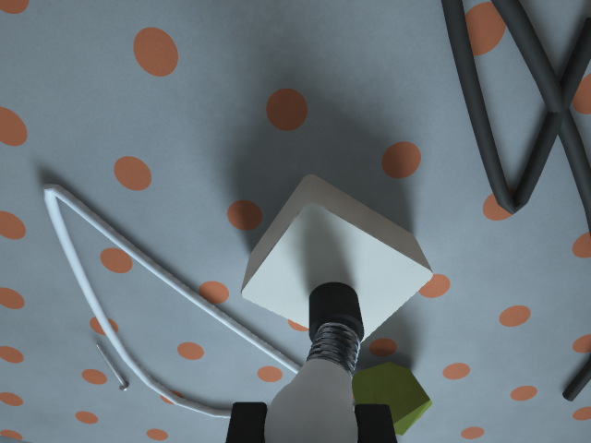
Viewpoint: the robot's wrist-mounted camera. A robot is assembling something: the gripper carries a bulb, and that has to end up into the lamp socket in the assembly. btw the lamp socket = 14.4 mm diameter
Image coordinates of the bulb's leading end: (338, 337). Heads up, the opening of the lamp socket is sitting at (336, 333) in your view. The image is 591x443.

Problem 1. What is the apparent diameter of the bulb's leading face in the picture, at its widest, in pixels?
45

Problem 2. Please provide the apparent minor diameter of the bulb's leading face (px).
29

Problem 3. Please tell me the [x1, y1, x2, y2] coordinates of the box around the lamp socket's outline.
[314, 317, 359, 348]

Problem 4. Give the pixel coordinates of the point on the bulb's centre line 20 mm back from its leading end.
(320, 396)

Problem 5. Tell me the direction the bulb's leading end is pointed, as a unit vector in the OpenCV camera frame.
[0.34, -0.49, 0.81]

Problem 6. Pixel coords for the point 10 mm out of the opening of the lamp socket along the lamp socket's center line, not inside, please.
(339, 360)

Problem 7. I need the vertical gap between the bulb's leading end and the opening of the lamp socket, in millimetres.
4.0

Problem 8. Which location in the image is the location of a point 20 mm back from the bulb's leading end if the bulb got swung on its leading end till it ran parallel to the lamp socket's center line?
(344, 399)

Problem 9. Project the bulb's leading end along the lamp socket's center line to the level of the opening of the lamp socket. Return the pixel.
(337, 327)

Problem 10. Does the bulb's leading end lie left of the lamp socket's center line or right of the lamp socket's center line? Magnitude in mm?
0.5 mm right

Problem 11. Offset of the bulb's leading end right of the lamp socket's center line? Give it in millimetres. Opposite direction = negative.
0.5

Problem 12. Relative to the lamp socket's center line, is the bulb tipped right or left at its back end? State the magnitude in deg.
18° left

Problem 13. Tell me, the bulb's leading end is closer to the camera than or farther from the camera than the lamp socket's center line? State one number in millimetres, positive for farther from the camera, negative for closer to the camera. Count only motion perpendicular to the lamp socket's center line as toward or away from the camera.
-2.6
